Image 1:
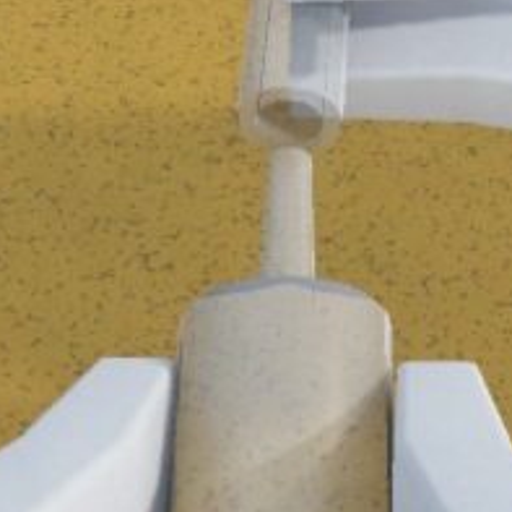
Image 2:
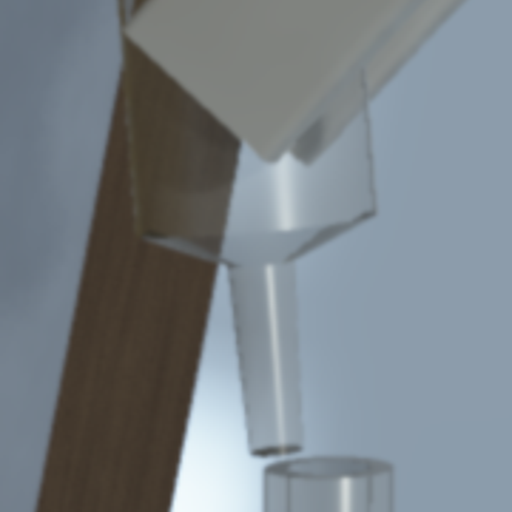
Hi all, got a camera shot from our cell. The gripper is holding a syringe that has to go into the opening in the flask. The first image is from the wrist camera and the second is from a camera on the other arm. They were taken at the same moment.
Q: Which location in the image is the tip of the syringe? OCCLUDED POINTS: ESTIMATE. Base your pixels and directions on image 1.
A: (289, 159)
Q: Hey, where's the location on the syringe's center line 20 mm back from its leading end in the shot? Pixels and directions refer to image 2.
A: (255, 193)
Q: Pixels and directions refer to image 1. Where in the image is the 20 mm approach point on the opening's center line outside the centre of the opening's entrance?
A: (272, 306)
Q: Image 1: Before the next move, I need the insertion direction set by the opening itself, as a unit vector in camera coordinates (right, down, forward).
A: [0.01, -0.68, 0.74]
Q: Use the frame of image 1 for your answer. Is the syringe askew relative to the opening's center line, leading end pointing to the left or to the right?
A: Left
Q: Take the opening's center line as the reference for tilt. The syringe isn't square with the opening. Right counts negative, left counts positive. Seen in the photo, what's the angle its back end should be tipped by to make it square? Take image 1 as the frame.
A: 3°
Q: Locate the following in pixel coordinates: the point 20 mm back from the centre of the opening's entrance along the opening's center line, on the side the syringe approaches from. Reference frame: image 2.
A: (330, 208)
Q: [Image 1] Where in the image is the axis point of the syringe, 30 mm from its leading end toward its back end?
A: (281, 467)
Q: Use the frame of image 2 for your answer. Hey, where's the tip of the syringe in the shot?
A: (276, 451)
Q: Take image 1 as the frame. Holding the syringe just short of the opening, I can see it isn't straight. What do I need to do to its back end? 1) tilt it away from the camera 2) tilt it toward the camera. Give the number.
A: 2
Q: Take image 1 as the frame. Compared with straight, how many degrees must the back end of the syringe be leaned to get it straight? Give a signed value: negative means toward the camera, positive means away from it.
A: -4°
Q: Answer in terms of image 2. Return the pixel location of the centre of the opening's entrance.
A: (329, 467)
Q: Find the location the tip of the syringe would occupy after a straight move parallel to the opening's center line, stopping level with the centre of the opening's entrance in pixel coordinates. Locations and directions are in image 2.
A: (276, 467)
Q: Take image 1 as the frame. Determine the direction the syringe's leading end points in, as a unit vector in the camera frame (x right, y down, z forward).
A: [-0.04, -0.73, 0.68]
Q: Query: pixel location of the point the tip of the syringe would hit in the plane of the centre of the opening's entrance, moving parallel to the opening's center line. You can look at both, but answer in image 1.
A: (290, 149)
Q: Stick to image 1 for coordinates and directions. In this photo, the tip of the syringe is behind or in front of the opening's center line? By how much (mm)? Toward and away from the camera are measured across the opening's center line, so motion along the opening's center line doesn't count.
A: Behind, 4.1 mm
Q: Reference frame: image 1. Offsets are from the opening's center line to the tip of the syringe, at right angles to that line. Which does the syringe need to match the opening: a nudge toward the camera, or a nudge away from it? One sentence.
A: It needs a nudge toward the camera.
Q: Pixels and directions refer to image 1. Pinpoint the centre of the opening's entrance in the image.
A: (289, 122)
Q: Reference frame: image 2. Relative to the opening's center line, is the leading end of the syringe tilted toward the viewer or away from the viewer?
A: Away
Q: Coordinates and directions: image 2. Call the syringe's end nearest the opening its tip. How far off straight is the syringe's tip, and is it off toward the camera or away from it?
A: 2°, away from the camera
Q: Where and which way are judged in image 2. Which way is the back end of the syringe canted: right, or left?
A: It's canted left.
